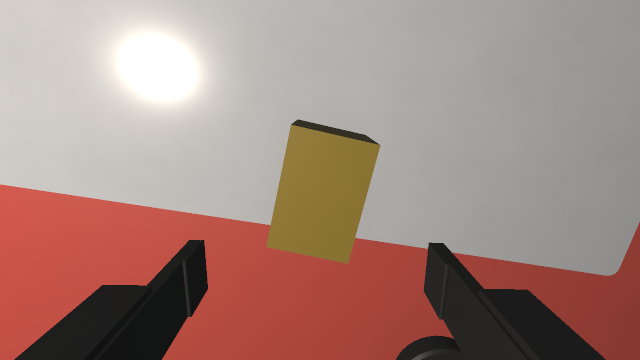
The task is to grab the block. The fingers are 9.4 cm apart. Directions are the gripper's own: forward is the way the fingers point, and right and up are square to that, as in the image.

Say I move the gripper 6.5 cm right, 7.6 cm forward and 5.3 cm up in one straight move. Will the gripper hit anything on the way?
No.

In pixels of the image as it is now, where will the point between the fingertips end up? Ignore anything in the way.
(421, 129)

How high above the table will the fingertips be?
9.0 cm

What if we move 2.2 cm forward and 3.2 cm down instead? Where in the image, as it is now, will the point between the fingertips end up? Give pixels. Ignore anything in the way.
(316, 299)

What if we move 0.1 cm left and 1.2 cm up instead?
(314, 240)

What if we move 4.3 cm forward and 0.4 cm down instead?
(316, 233)
